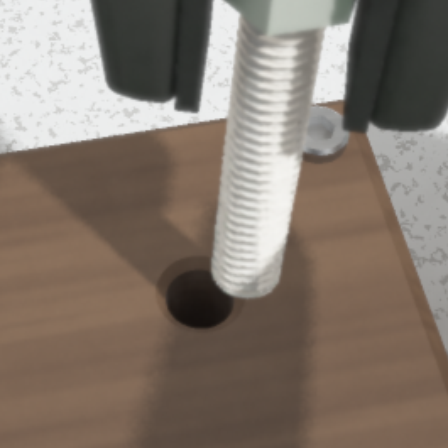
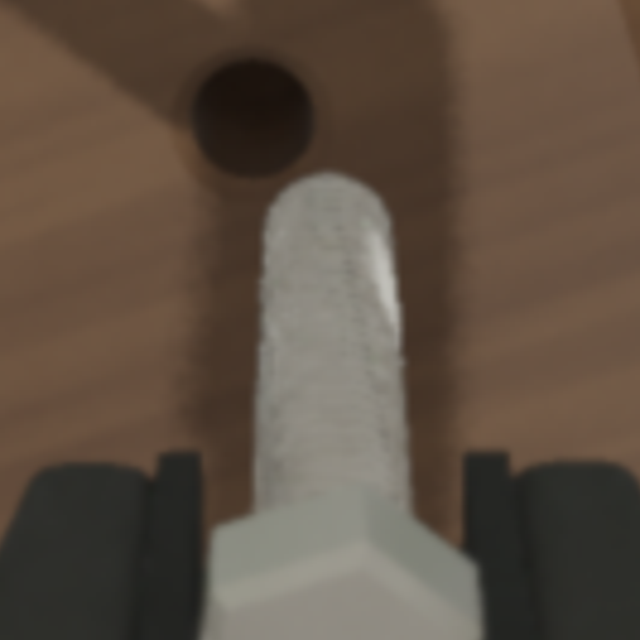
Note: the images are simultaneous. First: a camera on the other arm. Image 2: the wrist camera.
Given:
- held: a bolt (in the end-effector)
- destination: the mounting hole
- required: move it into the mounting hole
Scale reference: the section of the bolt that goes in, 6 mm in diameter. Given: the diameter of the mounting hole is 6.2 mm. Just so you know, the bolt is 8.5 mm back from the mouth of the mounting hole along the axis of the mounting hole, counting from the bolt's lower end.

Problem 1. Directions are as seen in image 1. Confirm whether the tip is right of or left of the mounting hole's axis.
right
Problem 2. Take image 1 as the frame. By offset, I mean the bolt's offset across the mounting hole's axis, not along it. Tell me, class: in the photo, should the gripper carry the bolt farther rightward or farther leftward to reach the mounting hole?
It should carry it farther leftward.
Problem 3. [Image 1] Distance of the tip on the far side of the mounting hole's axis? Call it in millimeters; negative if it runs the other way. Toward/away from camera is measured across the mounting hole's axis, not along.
-2
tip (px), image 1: (245, 270)
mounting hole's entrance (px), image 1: (200, 293)
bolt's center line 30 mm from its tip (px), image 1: (279, 42)
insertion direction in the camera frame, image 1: [0.01, 0.57, 0.82]
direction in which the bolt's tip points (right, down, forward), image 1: [0.01, 0.57, 0.82]
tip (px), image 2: (327, 231)
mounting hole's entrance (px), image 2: (252, 125)
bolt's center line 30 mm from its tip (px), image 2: (332, 527)
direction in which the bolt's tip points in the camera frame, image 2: [0.01, -0.48, 0.88]
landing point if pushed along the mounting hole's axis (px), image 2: (326, 169)
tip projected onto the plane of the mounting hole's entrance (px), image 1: (238, 320)
